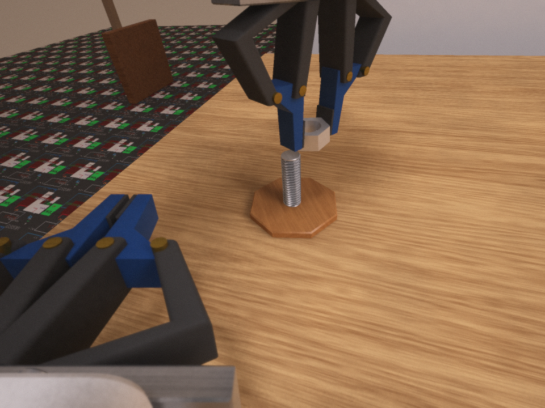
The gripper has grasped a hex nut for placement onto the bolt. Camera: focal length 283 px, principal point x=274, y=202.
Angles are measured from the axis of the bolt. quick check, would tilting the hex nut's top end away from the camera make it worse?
no
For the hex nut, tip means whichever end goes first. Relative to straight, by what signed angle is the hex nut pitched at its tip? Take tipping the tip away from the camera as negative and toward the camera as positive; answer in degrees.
-3.6°
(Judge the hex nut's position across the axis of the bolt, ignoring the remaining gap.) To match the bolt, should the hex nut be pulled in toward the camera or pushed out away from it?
Pulled in
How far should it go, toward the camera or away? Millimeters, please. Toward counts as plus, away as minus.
+3.6 mm
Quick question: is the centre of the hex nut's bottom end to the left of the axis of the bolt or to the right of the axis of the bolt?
Right
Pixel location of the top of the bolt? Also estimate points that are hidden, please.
x=290, y=154
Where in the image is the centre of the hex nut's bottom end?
x=310, y=142
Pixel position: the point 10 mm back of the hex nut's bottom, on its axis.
x=309, y=126
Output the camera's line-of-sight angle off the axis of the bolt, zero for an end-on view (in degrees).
58.6°
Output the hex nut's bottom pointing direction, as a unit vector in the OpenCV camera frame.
[0.12, 0.71, 0.69]
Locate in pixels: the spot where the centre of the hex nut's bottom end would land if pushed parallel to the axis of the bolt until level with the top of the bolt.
x=310, y=151
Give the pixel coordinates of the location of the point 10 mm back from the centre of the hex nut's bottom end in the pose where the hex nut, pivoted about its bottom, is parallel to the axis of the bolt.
x=310, y=126
